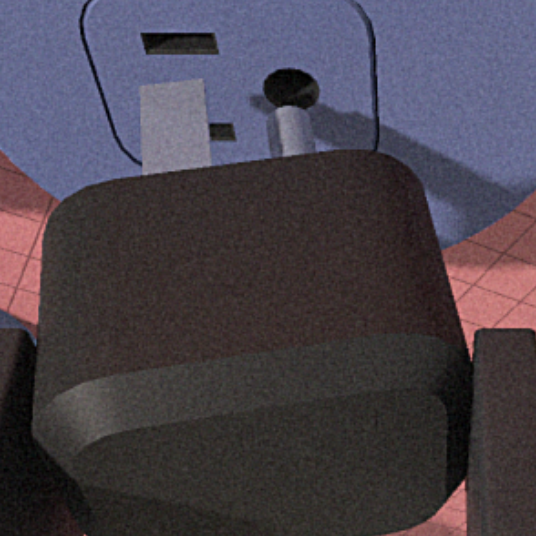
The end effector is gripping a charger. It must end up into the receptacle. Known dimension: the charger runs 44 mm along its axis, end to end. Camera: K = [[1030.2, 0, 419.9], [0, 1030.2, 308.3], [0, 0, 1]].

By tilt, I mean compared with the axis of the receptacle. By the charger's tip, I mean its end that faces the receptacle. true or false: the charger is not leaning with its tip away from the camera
false

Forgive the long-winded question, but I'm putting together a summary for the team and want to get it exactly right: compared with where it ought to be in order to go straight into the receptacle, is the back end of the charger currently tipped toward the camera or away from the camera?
Toward

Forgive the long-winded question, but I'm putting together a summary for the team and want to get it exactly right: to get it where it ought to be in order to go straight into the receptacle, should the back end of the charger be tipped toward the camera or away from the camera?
Away

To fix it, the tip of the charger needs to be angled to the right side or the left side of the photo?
It needs to be angled to the right side.

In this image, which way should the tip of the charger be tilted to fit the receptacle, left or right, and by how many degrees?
Right, 10 degrees

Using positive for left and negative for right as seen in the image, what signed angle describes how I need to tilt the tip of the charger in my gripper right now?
-10°
